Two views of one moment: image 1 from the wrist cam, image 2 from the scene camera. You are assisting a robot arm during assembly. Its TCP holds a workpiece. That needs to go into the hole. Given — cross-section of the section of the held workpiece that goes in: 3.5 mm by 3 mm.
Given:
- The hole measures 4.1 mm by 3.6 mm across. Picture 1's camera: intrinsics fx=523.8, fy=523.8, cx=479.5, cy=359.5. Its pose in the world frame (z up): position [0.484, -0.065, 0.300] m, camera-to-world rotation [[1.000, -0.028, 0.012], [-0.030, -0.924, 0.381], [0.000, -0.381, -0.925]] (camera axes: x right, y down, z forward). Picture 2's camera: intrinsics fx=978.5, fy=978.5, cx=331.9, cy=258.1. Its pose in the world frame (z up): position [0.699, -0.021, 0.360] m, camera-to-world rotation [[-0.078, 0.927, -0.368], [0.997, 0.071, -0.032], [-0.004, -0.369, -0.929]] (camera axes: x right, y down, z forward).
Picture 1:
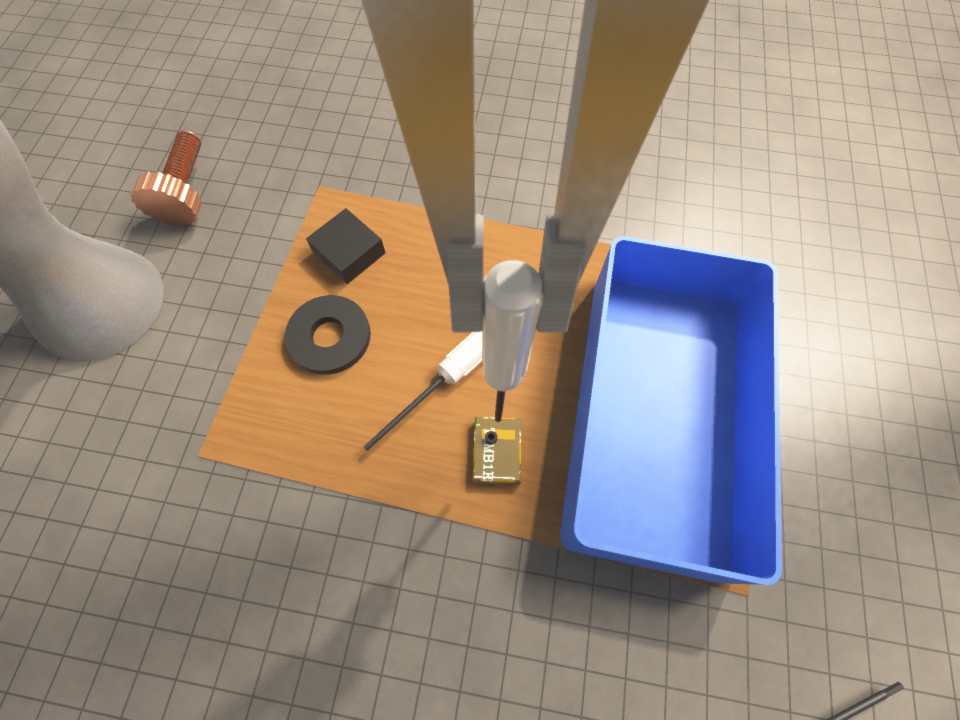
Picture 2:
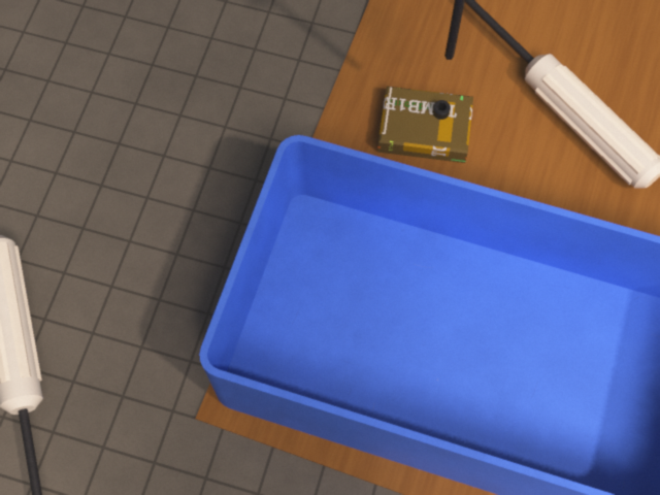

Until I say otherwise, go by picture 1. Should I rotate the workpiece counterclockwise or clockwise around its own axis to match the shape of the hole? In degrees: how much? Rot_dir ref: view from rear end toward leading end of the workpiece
Hard to tell from this view: somewhere between 21° clockwise and 11° counterclockwise. I'd look again from closer, or from another side.

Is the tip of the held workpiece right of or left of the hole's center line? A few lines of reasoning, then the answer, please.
Leading end at (498,419), hole at (491,436)
Gap along the axis ≈ 39.7 mm
Pushed straight in, it lands at (495,438)
Its miss has a component of 4.4 px right
Scale that way ≈ 1.79 px/mm
Offset = 4.4 / 1.79 = 2.5 mm
Answer: Right
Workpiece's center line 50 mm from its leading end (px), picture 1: (502,384)
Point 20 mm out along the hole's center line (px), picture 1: (492,427)
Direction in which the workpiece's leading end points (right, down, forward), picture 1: [0.00, 0.38, 0.92]
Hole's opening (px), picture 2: (442,106)
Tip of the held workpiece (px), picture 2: (449,56)
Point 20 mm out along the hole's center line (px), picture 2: (447,80)
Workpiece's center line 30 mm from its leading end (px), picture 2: (458,6)
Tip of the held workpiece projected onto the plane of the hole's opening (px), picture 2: (438,111)

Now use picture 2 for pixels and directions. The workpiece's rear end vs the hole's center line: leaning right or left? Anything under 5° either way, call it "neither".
neither
